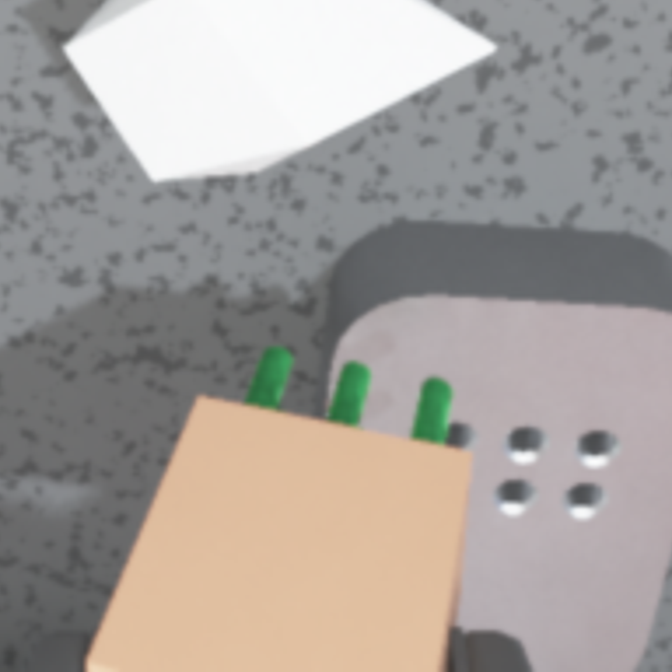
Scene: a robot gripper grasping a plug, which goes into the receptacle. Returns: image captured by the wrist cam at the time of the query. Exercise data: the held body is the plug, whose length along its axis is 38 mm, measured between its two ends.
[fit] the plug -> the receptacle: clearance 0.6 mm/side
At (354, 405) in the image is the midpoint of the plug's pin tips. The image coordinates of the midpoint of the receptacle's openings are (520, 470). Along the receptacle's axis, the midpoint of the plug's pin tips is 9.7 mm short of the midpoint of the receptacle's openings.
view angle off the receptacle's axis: 50 deg
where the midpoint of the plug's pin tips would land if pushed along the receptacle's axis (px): (350, 333)
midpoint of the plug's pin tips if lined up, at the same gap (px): (535, 547)
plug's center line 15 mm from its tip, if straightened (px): (363, 539)
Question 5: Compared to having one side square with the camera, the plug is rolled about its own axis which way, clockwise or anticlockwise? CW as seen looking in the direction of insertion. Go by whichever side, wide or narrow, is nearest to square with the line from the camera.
anticlockwise
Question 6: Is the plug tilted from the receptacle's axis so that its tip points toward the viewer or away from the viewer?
away
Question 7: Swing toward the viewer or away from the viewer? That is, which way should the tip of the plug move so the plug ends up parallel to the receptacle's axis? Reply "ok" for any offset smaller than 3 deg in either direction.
toward
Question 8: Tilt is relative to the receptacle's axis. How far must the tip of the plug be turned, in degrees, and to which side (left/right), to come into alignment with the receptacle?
14 degrees, left
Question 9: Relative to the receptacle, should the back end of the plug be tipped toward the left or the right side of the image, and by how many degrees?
Toward the right side, 14 degrees
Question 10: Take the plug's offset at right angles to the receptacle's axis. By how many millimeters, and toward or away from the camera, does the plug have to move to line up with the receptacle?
23 mm away from the camera.
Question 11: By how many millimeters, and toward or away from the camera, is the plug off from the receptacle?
23 mm toward the camera.
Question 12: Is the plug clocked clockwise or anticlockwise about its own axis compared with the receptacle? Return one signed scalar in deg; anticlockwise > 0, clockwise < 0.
4
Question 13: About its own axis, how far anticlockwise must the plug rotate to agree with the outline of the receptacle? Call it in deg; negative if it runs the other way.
-4
